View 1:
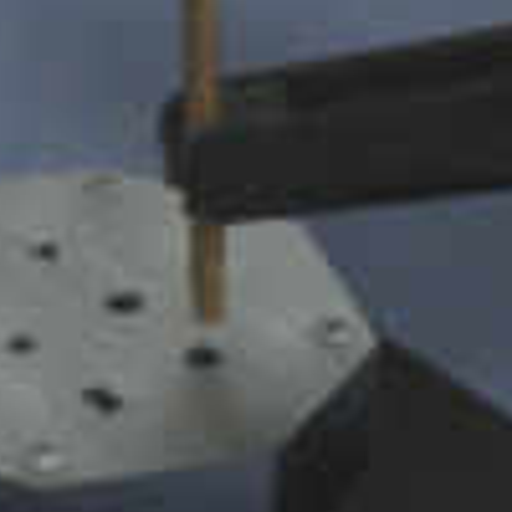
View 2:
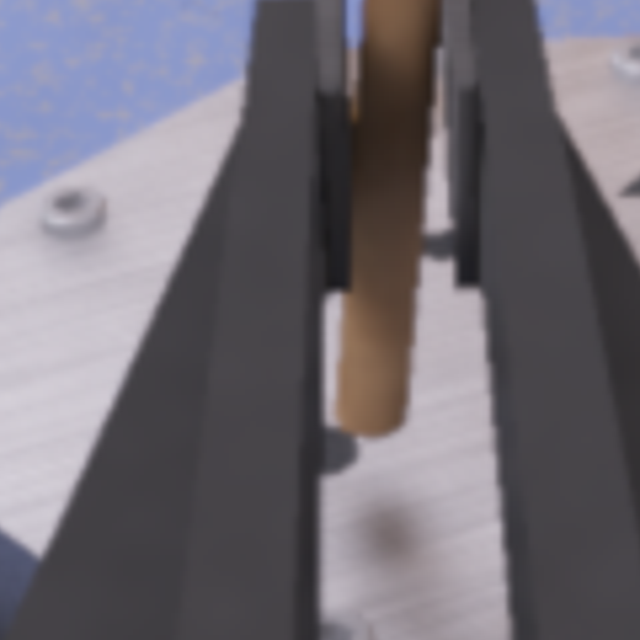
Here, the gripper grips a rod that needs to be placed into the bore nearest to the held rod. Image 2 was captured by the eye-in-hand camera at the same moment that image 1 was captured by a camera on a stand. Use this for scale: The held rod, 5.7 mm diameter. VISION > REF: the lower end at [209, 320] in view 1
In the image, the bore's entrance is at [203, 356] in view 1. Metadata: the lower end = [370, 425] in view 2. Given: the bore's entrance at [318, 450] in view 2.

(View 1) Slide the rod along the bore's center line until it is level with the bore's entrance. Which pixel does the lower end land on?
[208, 341]
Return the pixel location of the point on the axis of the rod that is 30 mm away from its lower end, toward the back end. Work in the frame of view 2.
[397, 81]
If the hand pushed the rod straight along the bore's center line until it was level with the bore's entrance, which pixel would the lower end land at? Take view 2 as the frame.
[372, 467]
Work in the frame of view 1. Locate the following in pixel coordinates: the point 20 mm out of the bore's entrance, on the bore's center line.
[208, 251]
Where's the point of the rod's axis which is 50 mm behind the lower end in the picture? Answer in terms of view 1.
[200, 35]
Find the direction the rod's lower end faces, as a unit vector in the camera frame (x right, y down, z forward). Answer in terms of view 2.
[-0.02, 0.85, 0.53]
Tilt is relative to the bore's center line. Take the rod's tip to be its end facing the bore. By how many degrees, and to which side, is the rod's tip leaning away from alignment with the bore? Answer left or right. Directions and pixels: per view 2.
6 degrees, left
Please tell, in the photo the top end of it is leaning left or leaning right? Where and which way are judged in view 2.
right
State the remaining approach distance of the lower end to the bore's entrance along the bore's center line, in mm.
4.2 mm
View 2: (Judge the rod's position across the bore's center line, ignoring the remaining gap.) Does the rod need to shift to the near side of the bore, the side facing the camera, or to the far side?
far
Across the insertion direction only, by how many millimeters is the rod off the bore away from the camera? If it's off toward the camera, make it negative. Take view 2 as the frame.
-2.3 mm
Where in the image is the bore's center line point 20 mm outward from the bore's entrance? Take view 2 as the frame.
[305, 241]
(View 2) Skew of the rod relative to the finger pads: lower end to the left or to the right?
left
